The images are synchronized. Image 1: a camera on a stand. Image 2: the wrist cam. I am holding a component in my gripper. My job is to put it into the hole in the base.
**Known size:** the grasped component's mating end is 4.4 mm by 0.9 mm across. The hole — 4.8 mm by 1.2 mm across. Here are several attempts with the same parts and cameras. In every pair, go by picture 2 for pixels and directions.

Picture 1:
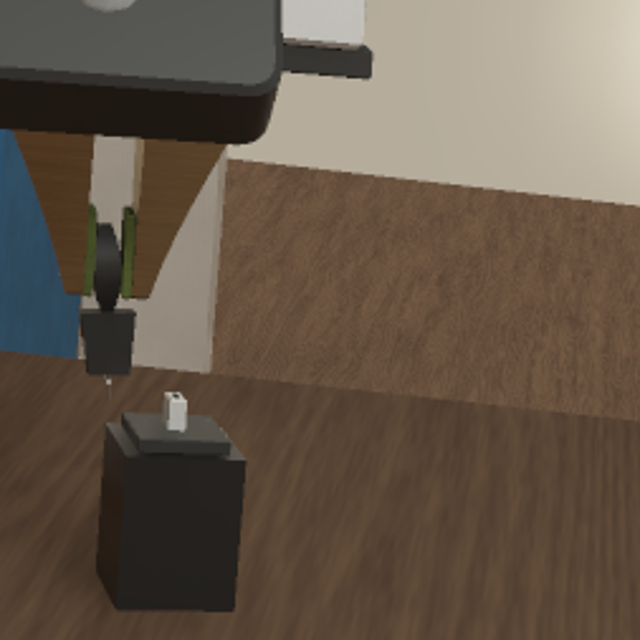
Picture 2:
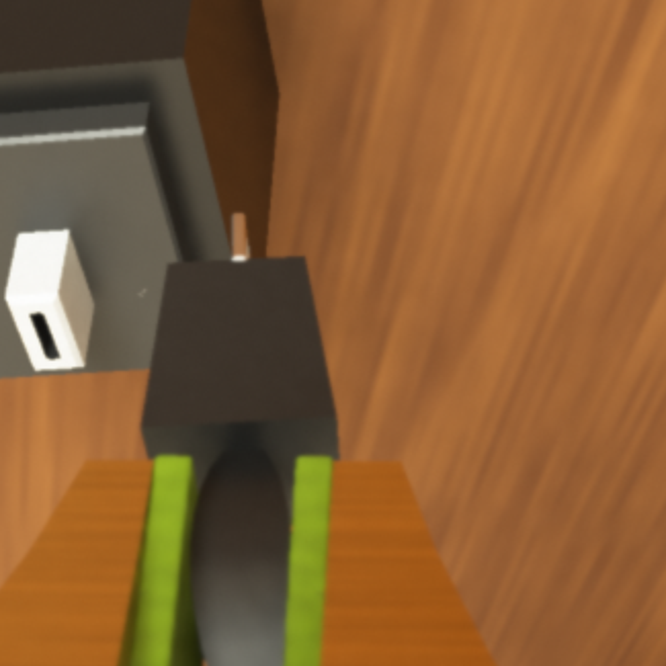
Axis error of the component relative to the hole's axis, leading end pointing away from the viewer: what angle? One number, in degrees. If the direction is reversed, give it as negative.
-6.1
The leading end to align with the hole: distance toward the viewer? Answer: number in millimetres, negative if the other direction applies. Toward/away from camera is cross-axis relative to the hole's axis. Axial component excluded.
-13.0
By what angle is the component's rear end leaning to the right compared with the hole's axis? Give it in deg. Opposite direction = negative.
+6.0
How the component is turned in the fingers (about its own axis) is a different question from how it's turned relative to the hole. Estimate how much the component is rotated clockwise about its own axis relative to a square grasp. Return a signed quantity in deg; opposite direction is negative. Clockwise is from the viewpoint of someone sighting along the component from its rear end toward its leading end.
+0.3
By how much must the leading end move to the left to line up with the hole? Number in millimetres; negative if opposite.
+12.1

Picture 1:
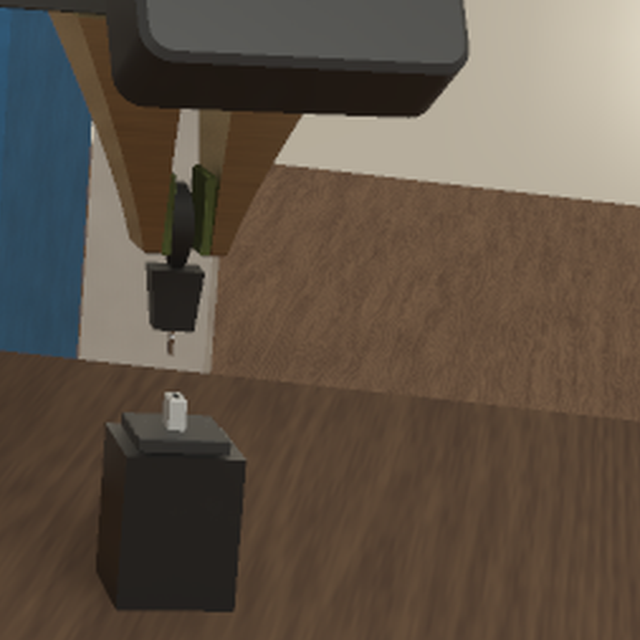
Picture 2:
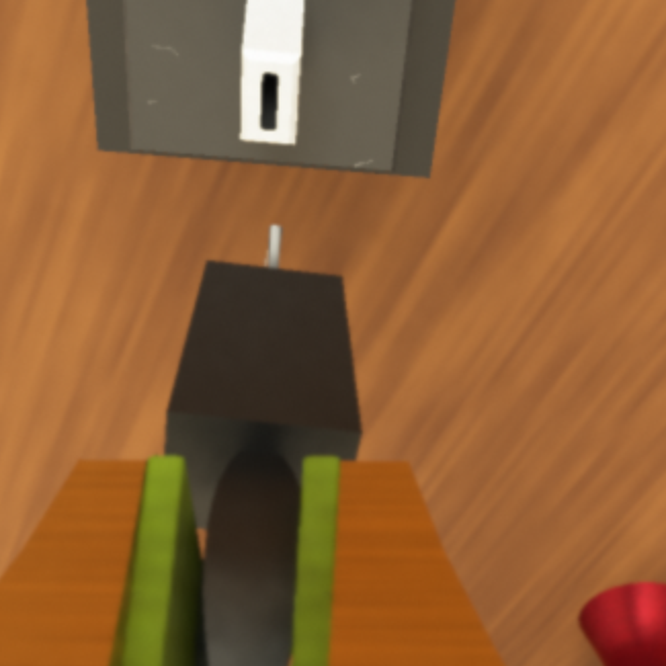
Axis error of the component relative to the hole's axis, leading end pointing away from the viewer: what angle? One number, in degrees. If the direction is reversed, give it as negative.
-2.8
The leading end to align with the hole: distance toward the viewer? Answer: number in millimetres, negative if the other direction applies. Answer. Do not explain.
+5.3
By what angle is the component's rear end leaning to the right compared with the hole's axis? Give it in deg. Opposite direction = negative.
+0.3
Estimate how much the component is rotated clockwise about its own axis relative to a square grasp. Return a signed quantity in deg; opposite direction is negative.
+9.3
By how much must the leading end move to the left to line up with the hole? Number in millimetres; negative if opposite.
+1.1

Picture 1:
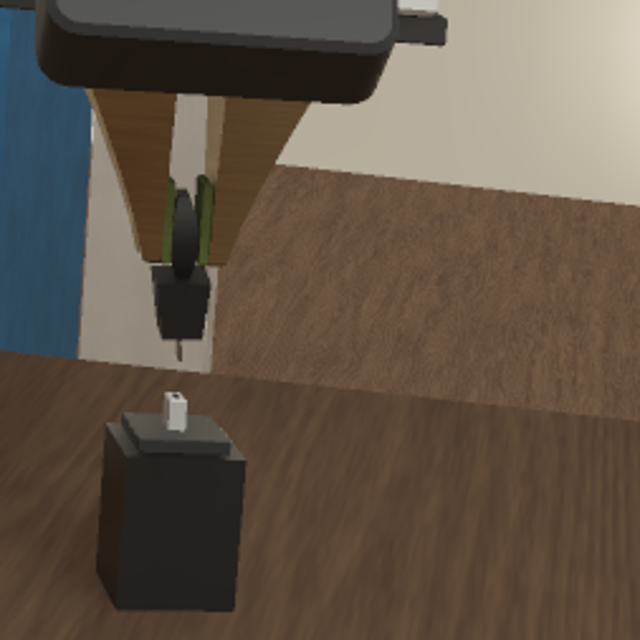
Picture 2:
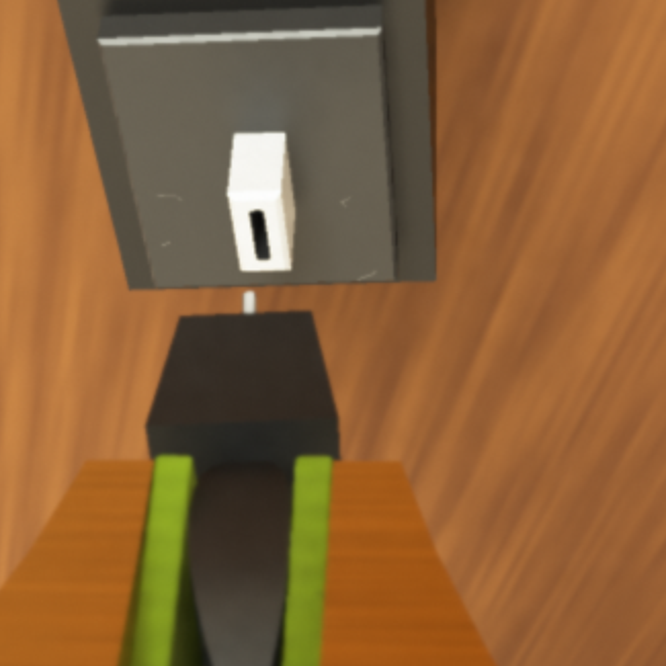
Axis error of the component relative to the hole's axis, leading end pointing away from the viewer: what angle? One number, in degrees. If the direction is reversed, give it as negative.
+9.6
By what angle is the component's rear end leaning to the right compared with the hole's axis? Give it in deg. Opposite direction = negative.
+2.7
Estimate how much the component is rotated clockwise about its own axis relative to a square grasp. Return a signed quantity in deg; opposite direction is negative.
-0.3
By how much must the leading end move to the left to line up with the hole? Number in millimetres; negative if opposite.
-0.1

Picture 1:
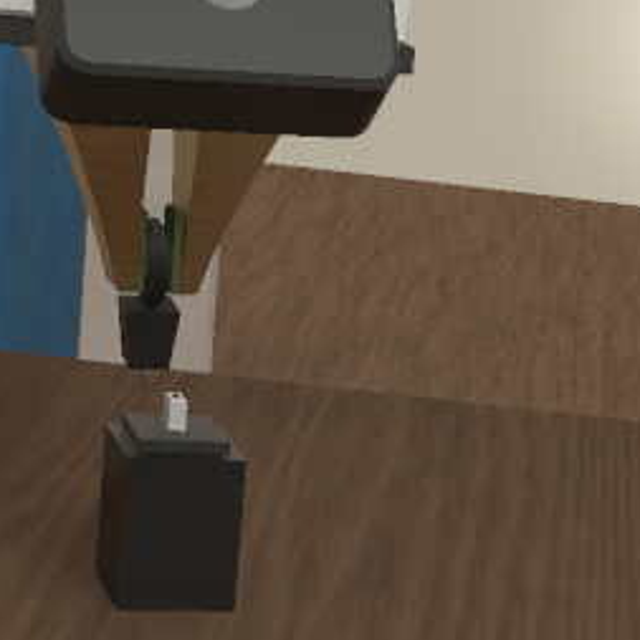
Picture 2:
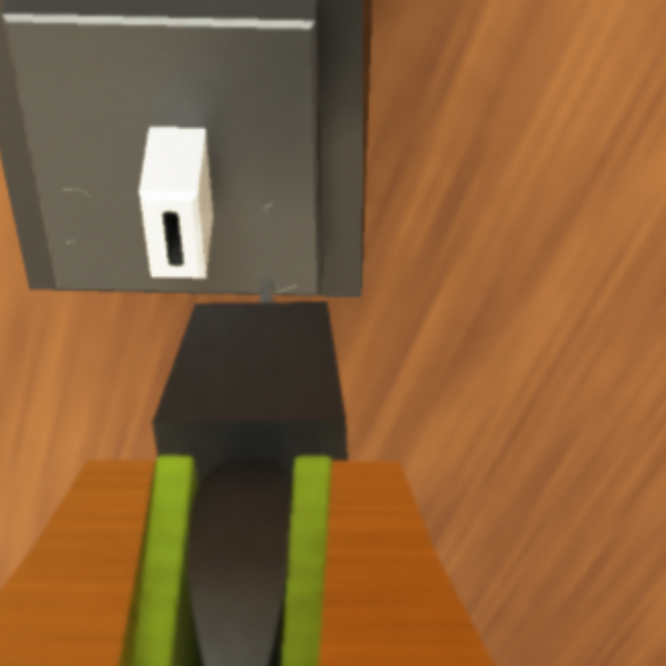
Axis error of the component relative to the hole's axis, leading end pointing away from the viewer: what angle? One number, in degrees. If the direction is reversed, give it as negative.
+5.9
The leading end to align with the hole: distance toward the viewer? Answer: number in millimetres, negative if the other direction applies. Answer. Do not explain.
+4.1
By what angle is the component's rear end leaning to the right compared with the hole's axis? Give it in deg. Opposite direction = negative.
+0.3
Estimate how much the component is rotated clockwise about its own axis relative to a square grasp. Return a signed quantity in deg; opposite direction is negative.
-0.1
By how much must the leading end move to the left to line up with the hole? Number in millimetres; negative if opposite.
+6.8
